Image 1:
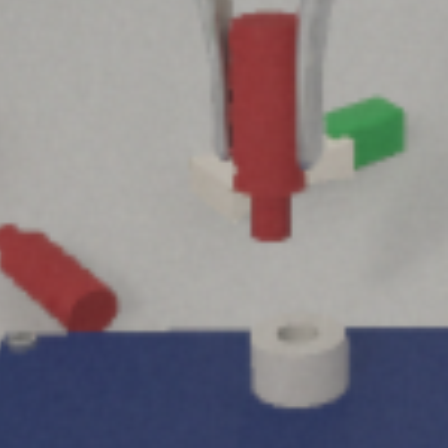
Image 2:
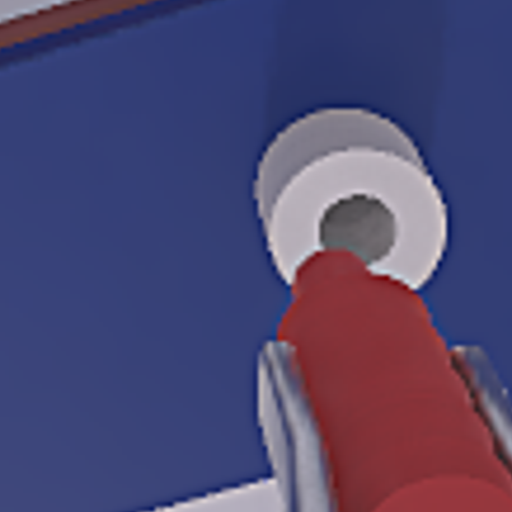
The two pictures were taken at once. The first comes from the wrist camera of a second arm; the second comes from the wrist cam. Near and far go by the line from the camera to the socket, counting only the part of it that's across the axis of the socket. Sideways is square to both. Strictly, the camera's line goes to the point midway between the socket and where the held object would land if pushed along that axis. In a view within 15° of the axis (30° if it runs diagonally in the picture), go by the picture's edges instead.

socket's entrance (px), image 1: (297, 333)
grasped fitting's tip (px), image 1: (271, 235)
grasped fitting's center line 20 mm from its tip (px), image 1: (269, 135)
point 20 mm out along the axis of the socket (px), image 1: (293, 236)
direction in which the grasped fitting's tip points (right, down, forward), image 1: [0.01, 0.85, 0.52]
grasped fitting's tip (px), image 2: (331, 283)
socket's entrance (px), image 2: (357, 231)
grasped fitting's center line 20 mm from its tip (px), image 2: (377, 392)
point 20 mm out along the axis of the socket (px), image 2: (395, 324)
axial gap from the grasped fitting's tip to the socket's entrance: 18.3 mm
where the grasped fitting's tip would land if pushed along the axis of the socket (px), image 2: (302, 201)
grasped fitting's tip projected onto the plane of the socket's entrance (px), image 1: (275, 322)

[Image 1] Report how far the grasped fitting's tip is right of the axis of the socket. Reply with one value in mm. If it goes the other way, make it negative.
-4.1

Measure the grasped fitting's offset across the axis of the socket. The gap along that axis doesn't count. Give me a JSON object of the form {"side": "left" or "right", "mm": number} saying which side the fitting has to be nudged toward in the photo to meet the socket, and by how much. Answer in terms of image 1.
{"side": "right", "mm": 4.1}

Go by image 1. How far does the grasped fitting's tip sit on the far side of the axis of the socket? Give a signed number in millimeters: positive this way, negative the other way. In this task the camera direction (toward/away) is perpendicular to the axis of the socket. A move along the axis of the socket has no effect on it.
5.3

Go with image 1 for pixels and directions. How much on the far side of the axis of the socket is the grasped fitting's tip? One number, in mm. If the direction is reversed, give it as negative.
5.3
